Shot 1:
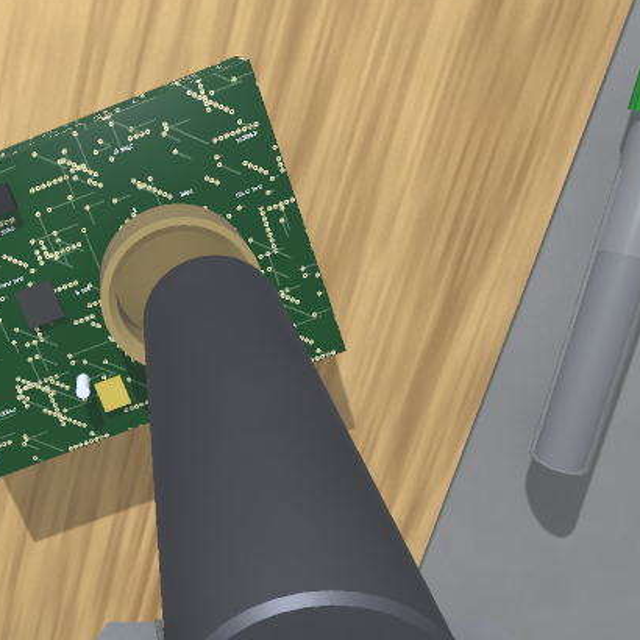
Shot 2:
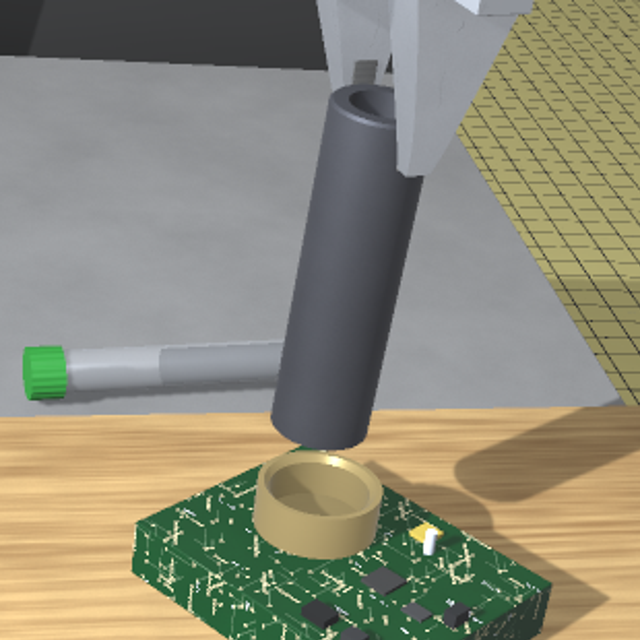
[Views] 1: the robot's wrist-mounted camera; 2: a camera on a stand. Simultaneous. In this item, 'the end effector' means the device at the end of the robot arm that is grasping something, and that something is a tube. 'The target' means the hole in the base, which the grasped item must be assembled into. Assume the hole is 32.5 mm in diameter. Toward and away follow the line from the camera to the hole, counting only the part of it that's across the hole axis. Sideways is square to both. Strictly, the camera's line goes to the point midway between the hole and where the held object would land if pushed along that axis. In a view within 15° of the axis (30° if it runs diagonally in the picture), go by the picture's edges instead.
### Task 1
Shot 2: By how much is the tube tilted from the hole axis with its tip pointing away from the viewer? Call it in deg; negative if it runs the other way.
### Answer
+1
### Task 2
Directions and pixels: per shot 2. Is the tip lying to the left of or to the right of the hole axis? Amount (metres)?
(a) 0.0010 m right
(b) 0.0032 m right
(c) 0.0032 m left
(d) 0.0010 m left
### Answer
c
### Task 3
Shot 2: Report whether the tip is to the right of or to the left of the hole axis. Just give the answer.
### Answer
left
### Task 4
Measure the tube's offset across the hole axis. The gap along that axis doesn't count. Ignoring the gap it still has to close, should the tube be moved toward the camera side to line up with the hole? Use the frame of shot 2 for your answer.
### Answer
Yes
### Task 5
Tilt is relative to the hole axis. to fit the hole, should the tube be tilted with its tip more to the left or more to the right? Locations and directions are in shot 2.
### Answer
right
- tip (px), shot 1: (212, 321)
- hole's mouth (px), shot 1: (182, 297)
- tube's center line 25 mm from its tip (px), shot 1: (226, 370)
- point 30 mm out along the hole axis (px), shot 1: (197, 342)
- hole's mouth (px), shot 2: (320, 484)
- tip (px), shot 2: (319, 423)
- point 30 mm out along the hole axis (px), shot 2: (332, 403)
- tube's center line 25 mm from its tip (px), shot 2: (332, 355)
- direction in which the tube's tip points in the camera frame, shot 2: [-0.14, 0.82, 0.56]
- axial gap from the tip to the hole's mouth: 0.0202 m
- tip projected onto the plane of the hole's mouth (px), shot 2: (311, 477)
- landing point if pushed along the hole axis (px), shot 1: (201, 293)
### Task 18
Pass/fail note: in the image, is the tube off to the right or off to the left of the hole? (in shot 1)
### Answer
Off to the right
